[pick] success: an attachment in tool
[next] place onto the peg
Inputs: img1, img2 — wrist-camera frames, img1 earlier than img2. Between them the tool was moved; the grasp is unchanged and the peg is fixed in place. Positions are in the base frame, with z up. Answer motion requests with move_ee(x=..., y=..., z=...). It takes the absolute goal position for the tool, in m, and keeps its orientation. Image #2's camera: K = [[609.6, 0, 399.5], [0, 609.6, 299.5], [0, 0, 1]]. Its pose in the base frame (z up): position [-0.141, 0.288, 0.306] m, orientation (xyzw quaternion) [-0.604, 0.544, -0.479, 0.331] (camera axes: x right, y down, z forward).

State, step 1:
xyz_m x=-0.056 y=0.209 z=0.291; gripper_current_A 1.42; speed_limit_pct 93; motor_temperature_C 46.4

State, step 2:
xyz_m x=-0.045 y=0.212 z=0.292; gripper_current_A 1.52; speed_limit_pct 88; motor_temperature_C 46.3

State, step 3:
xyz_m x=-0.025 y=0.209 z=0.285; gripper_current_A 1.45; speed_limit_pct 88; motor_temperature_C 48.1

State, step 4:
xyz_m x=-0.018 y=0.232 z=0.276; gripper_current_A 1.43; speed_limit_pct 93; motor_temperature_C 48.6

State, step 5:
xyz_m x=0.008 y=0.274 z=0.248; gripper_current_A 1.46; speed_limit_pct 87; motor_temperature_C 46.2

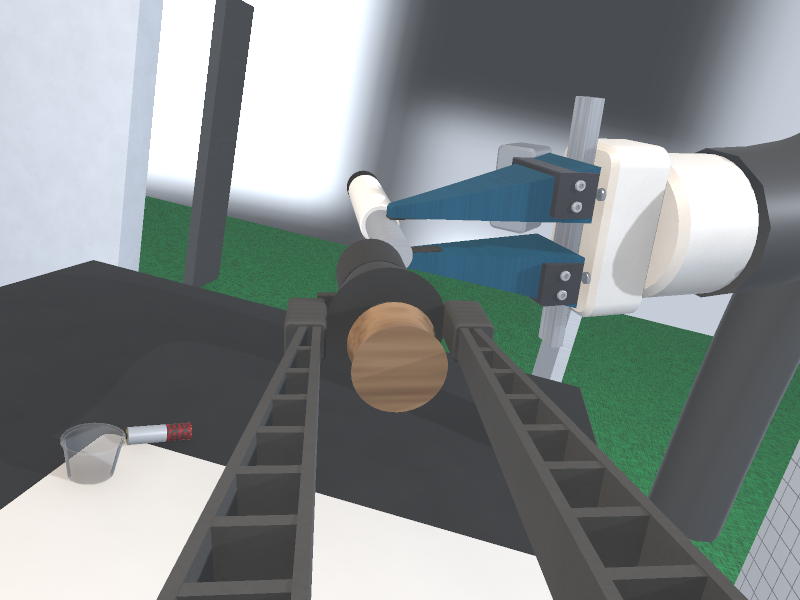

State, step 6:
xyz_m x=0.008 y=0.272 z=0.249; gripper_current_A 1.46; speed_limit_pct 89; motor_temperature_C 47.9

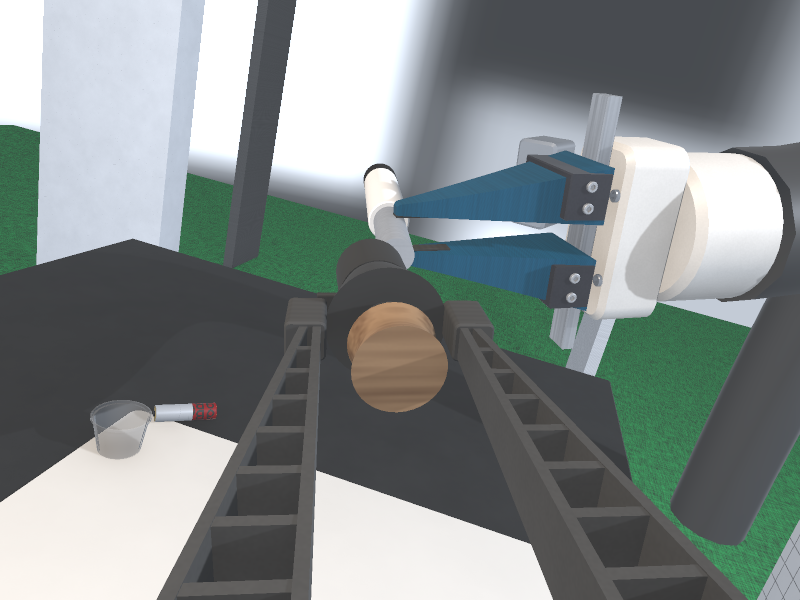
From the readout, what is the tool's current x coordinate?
0.008
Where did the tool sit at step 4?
x=-0.018 y=0.232 z=0.276
